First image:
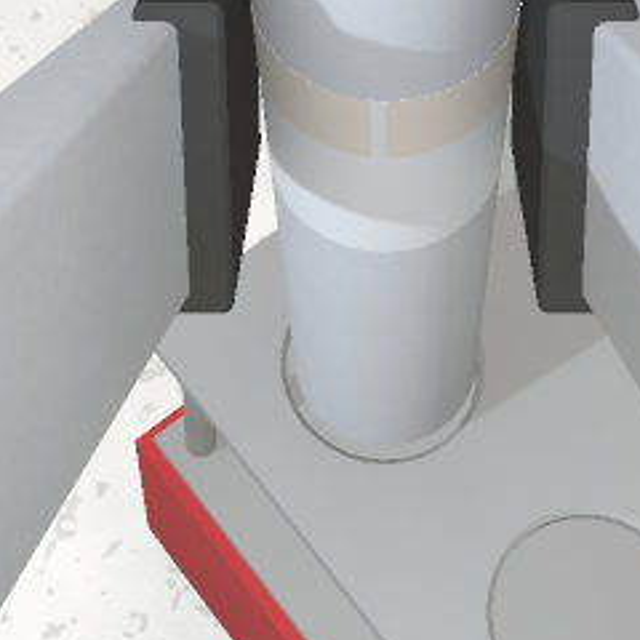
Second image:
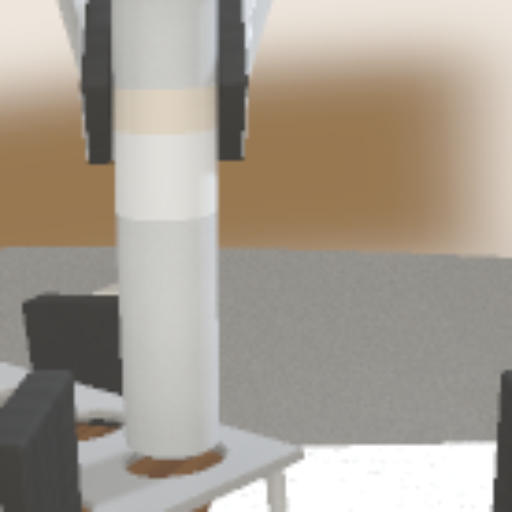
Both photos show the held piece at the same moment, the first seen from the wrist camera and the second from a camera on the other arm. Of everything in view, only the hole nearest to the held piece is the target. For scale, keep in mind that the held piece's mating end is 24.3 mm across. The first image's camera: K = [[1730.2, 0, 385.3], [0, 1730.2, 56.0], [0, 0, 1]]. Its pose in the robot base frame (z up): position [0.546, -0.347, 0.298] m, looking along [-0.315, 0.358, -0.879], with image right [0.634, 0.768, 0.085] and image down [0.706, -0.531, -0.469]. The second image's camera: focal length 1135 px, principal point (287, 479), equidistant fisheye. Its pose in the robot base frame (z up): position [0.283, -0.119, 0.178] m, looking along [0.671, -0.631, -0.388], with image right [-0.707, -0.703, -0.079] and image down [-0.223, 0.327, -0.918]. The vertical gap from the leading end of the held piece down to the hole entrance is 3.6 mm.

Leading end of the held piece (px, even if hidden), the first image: (385, 360)
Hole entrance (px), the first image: (383, 362)
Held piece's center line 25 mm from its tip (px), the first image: (385, 284)
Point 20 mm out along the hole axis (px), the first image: (396, 312)
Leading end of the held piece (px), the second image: (172, 442)
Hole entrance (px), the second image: (174, 456)
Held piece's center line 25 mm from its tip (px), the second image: (169, 349)
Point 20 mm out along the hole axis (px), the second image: (165, 382)
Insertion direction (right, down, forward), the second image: [0.08, 0.92, 0.39]
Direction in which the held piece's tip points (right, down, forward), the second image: [-0.01, 0.90, 0.43]
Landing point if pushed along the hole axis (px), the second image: (174, 455)
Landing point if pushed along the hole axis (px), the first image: (383, 369)
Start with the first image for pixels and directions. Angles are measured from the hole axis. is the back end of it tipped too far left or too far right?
left
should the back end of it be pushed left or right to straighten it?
right
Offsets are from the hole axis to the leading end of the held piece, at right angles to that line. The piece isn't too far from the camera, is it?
No, it isn't.
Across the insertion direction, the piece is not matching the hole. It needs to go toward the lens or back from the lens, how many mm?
Back from the lens, 0.9 mm.
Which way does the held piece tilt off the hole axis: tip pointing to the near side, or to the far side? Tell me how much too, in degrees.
2° to the near side
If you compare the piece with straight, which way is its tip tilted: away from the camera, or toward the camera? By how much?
Toward the camera, 2 degrees
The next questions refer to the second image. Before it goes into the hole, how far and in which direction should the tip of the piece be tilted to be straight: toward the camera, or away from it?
4° toward the camera
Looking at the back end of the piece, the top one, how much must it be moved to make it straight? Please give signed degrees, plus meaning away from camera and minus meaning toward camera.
+4°
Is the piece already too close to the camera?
No
